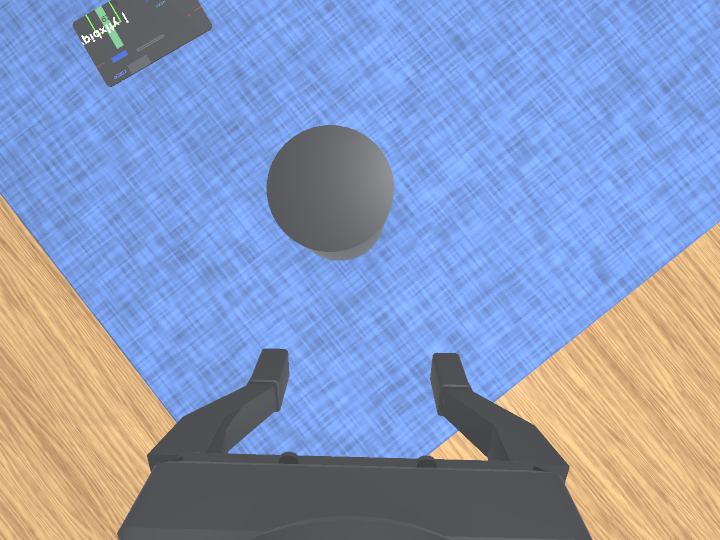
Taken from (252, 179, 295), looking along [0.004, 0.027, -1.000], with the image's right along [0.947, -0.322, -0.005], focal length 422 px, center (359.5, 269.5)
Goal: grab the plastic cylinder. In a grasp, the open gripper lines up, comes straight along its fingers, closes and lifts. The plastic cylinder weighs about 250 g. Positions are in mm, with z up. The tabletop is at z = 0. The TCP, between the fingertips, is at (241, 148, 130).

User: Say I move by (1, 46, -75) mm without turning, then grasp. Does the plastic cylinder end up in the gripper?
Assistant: No
